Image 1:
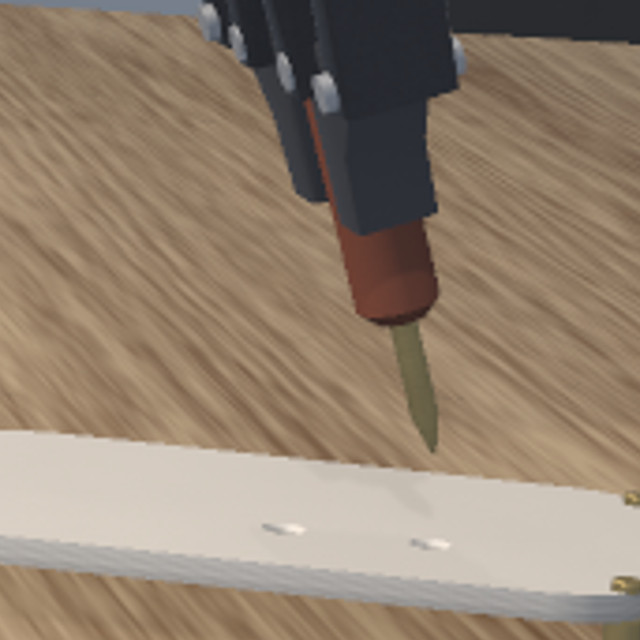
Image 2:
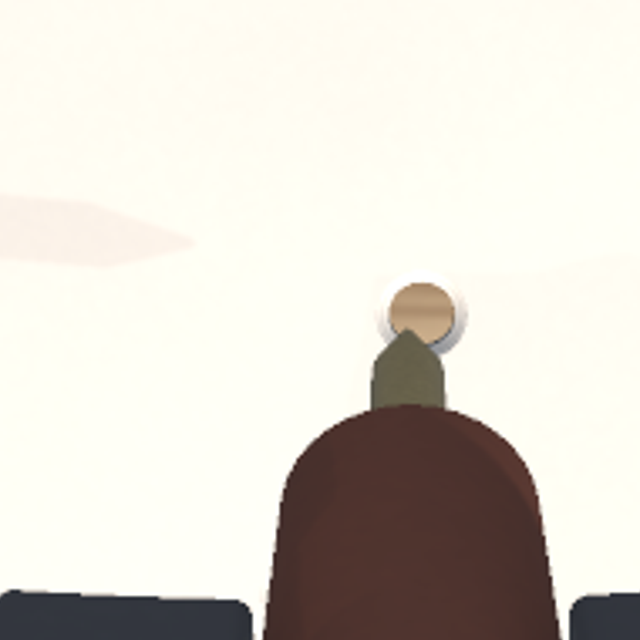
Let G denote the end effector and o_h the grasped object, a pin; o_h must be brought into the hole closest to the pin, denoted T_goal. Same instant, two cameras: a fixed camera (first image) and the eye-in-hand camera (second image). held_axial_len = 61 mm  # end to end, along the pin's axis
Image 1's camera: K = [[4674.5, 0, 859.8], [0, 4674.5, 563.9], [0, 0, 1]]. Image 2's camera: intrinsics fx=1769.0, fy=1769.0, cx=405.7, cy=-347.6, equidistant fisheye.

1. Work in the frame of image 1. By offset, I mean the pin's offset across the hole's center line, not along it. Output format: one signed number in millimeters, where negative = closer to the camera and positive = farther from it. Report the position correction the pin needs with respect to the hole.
-0.6
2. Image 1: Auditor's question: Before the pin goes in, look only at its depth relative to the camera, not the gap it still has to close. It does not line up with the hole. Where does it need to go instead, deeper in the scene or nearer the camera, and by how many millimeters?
Nearer the camera, 0.6 mm
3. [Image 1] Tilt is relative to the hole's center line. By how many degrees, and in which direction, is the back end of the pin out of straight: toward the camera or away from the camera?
7°, toward the camera
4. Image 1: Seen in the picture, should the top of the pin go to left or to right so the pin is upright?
right
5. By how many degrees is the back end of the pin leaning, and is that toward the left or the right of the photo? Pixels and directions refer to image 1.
18°, toward the left.
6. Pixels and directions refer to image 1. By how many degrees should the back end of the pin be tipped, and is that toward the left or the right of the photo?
18°, toward the right.
